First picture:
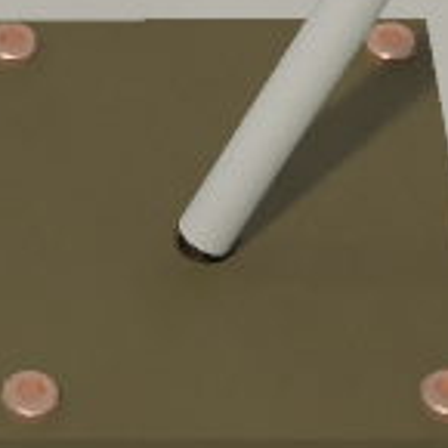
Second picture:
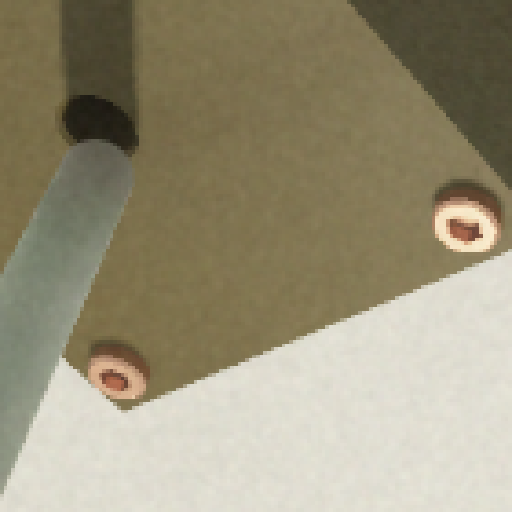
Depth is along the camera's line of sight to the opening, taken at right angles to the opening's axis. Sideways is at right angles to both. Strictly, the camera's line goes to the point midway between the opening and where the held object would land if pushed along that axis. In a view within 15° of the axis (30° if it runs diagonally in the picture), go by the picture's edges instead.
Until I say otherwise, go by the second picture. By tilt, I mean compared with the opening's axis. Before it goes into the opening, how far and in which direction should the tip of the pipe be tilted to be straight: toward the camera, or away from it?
27° toward the camera
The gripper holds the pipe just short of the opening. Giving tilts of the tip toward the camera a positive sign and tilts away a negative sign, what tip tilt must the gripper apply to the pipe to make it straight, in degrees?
+27°
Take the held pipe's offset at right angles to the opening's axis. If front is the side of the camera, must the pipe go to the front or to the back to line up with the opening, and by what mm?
To the front, 1.8 mm.
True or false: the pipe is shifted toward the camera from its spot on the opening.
False
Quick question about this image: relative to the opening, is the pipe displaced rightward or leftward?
It's displaced rightward.
